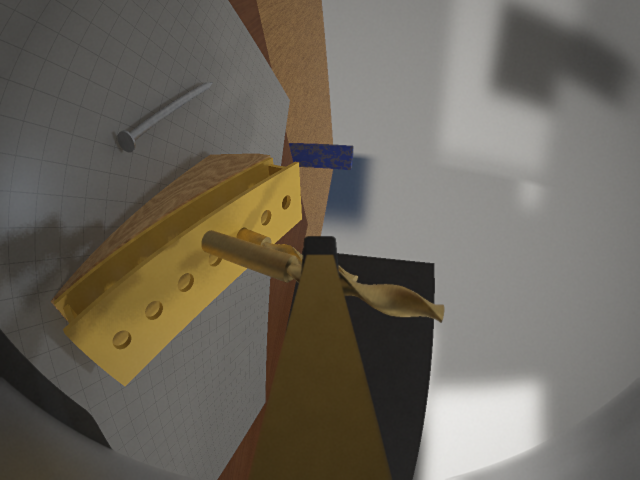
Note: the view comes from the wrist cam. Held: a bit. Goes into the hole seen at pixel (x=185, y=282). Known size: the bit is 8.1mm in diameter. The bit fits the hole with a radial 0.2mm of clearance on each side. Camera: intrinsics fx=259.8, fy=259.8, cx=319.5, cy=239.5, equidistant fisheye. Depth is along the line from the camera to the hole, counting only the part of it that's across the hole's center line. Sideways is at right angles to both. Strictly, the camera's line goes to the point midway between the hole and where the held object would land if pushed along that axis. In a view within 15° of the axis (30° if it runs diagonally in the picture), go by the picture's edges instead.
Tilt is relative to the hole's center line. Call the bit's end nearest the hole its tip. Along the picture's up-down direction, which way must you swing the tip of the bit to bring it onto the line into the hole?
Upward

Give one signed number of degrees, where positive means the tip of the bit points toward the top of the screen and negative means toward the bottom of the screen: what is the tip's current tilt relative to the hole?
-5

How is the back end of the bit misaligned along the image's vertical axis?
Tilted up

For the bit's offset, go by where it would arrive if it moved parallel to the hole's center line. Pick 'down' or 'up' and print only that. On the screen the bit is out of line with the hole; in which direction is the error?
up

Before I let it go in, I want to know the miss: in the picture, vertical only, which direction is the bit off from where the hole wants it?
Up

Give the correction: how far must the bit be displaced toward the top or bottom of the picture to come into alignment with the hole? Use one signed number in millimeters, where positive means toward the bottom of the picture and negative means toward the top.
+18.3 mm

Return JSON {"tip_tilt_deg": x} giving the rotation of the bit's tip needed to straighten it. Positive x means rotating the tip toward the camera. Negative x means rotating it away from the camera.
{"tip_tilt_deg": -2}

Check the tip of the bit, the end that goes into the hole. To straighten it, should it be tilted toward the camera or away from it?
Away from it

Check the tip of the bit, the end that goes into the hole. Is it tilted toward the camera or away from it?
Toward the camera

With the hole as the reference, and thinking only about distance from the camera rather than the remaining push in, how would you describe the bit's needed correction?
Further from the camera

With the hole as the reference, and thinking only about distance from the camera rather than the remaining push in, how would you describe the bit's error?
Closer to the camera than the target
